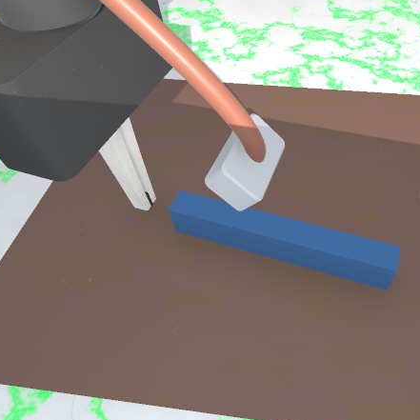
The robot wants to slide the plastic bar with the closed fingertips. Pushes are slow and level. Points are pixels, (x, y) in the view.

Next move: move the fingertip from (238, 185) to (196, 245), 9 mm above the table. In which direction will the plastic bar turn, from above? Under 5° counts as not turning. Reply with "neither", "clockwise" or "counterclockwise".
counterclockwise
